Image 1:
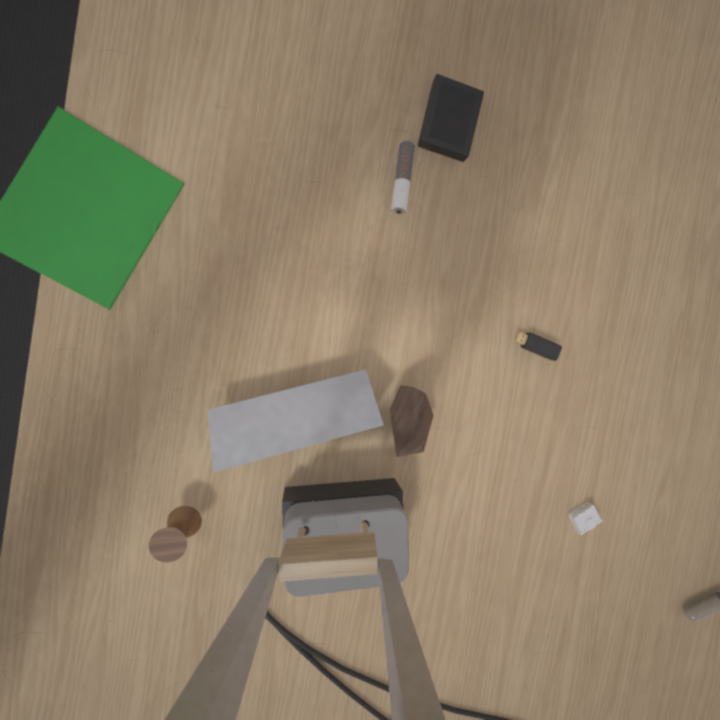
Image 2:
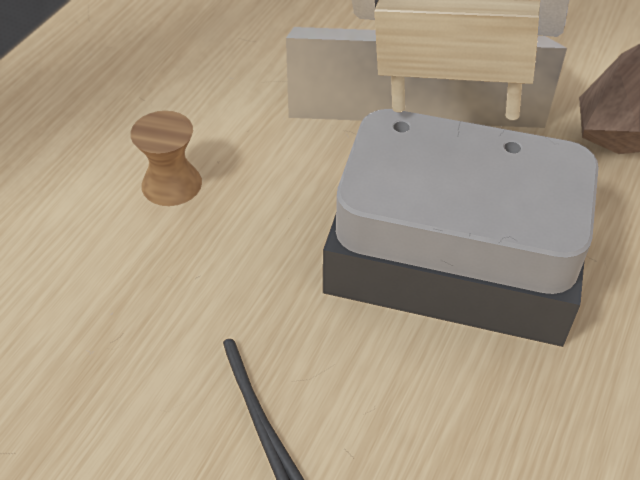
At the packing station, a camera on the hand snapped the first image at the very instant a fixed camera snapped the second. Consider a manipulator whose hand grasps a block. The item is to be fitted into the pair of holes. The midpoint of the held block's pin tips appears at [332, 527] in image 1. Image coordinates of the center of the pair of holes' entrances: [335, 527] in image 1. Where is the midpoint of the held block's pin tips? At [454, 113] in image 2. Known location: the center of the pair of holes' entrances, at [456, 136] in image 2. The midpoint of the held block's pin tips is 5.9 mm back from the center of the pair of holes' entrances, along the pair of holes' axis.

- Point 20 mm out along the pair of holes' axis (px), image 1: [338, 548]
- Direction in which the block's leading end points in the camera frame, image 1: [-0.02, -0.01, 1.00]
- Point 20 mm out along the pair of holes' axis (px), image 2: [465, 86]
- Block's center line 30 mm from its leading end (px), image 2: [456, 30]
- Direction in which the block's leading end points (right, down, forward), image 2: [0.10, 0.70, 0.71]
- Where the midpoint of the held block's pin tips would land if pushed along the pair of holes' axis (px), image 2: [452, 127]
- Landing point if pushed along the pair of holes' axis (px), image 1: [332, 522]
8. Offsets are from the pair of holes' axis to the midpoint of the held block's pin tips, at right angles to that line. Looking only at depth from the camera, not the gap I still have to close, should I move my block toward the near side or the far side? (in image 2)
Toward the near side.
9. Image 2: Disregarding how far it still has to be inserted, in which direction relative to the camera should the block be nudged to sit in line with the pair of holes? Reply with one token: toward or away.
toward
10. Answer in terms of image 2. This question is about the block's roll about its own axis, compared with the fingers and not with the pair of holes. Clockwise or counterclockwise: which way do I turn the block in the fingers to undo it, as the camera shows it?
clockwise
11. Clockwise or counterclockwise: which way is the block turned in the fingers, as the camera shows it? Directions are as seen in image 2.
counterclockwise
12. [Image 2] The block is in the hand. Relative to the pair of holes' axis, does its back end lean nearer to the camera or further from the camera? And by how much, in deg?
Further, 3.0°
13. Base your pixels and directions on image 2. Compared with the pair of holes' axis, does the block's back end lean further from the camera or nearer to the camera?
Further
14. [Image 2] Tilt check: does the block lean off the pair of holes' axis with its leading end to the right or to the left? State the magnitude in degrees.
Right, 6.6°
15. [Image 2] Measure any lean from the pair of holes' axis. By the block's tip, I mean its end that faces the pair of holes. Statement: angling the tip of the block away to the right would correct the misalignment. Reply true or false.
false
